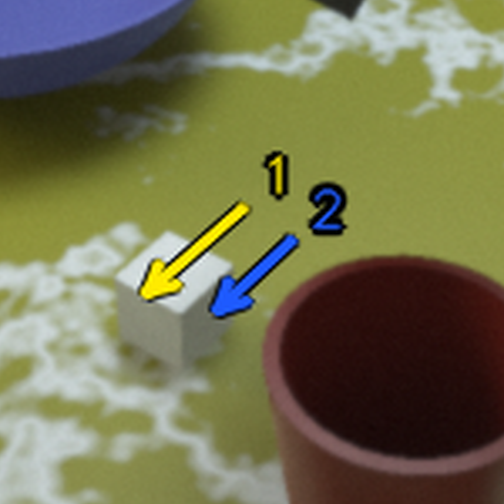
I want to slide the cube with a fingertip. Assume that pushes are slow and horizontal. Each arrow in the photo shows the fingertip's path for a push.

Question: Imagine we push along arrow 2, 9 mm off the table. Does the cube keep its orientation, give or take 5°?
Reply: No
